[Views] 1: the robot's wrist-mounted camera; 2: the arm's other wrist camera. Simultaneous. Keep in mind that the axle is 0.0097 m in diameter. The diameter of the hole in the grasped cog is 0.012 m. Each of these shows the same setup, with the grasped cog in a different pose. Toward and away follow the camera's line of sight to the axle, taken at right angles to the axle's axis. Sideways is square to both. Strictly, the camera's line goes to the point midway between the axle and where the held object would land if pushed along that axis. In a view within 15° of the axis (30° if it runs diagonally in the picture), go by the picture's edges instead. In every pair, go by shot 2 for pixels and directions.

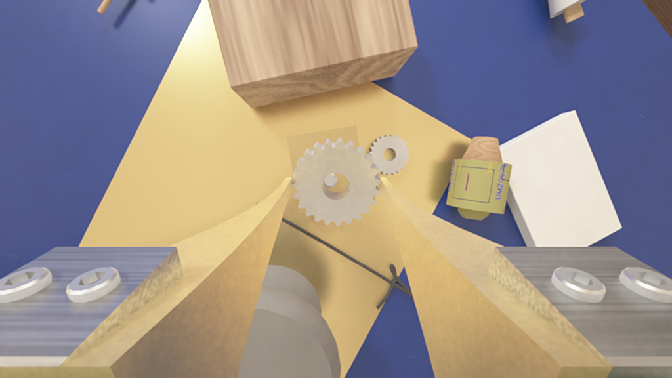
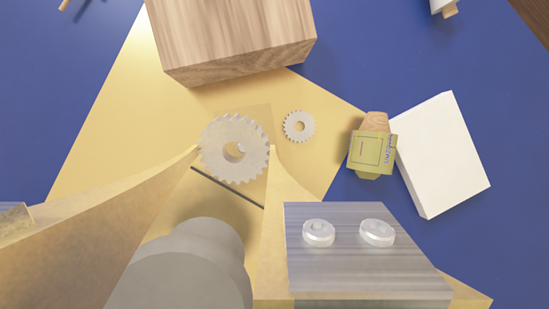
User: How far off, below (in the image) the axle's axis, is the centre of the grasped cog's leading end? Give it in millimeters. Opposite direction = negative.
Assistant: -2.0
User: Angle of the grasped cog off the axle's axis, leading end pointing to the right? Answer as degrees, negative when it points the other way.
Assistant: 4.1
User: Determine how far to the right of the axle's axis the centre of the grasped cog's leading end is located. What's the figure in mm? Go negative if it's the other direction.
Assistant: 0.0
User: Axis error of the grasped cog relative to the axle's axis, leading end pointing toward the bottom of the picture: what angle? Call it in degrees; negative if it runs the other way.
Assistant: -17.9
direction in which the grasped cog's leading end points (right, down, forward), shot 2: [0.00, -0.37, 0.93]

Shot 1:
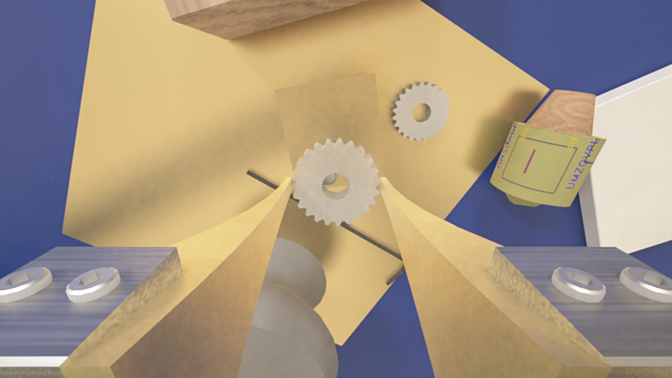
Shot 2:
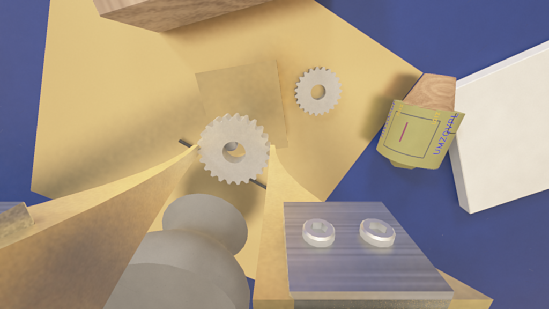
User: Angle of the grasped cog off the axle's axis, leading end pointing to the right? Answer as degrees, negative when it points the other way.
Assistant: -0.8
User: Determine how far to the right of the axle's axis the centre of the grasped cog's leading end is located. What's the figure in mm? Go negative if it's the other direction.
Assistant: 4.5
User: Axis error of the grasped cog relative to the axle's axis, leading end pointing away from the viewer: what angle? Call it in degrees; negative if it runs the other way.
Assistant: 1.5
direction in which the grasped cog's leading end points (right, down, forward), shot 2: [0.00, -0.37, 0.93]

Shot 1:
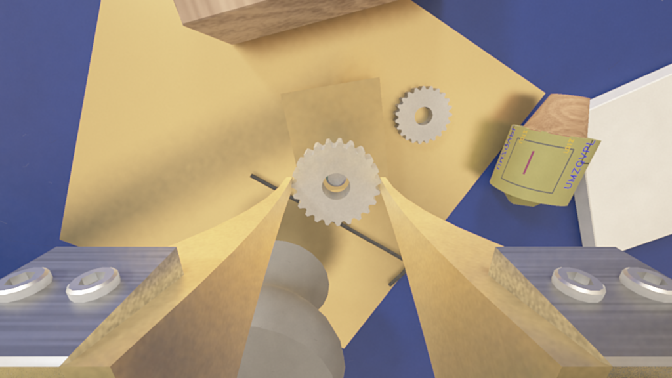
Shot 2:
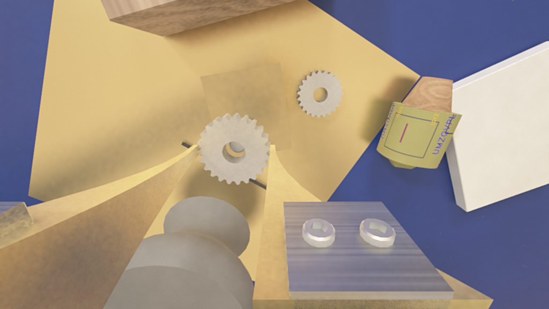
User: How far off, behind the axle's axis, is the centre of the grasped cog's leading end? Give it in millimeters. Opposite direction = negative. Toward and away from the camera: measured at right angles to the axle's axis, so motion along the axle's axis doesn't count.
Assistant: 0.0
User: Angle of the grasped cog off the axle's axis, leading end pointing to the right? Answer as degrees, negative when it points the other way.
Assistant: 0.0
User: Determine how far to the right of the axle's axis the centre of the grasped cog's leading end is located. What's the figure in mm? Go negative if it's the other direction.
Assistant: 0.0
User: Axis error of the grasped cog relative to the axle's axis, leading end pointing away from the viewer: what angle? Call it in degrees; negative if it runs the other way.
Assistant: 0.0
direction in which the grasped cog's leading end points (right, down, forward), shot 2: [0.00, -0.37, 0.93]

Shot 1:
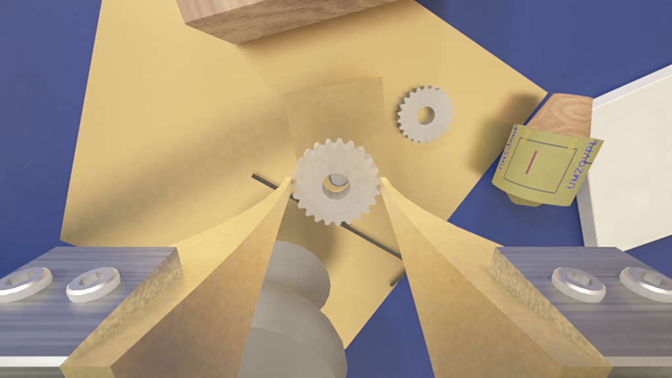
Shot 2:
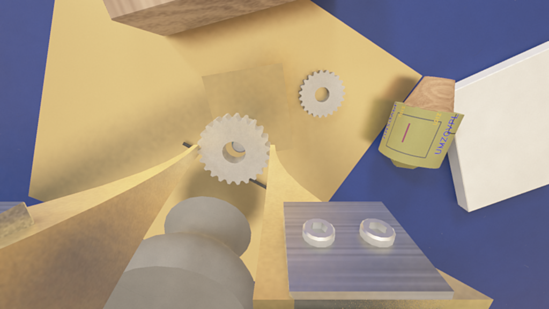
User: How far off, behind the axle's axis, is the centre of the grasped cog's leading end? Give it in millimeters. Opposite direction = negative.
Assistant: 0.9
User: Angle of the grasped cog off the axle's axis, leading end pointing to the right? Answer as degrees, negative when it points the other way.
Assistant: 0.1
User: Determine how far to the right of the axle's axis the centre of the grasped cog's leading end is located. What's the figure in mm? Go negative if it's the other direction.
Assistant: -1.1
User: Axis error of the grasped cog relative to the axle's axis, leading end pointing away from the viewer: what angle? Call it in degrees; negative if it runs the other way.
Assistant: -0.1
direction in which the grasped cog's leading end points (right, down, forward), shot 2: [0.00, -0.37, 0.93]

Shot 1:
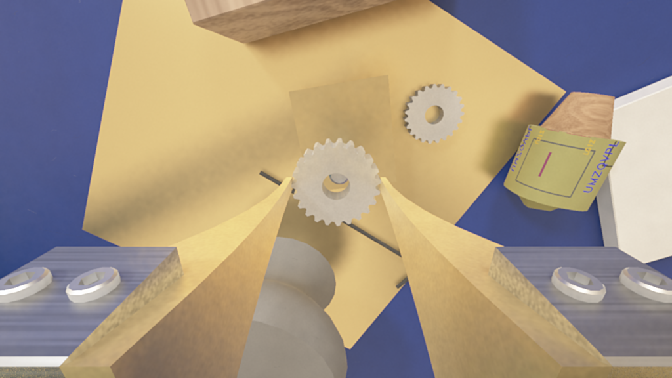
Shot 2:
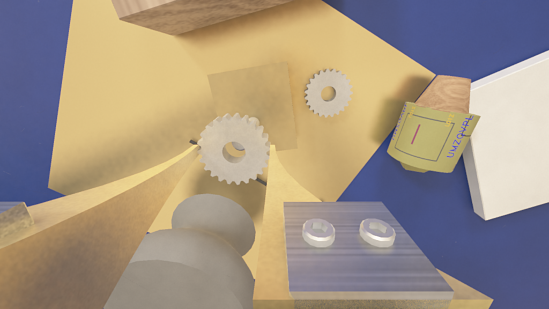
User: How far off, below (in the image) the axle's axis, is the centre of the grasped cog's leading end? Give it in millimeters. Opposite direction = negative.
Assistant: 1.3
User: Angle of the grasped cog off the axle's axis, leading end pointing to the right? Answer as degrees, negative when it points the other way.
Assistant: -3.7
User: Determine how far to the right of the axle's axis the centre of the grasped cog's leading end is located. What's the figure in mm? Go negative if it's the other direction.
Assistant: -1.3
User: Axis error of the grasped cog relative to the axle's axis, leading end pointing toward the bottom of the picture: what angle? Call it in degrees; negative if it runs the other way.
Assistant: -0.2
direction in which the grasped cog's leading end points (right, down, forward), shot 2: [0.00, -0.37, 0.93]
